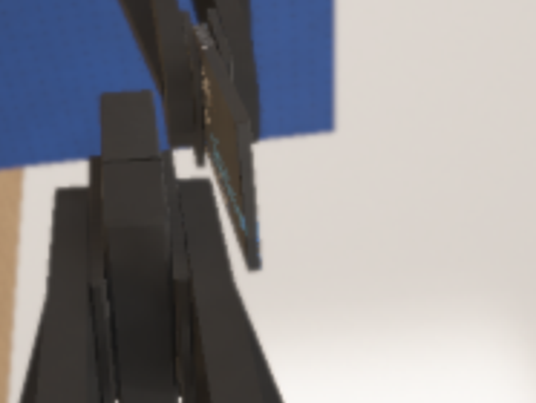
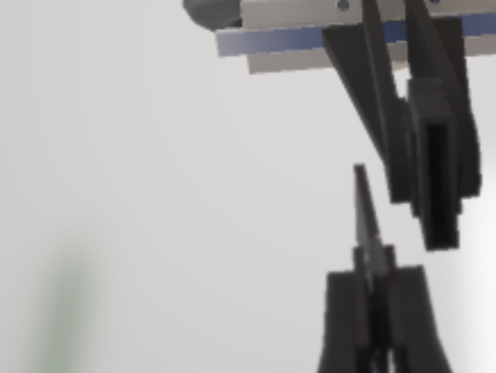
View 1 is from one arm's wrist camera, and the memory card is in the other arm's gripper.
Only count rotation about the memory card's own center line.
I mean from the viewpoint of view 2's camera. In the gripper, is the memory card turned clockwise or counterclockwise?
Clockwise
